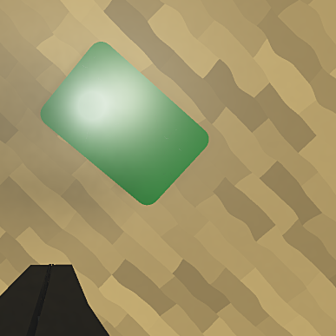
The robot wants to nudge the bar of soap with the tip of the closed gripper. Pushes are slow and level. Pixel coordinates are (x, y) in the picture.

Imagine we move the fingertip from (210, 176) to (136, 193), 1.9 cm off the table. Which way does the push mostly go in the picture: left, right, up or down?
left

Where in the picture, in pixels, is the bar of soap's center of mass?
(122, 125)

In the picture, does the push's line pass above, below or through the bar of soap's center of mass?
Below it

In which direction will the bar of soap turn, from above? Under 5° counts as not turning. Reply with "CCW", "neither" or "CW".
CW
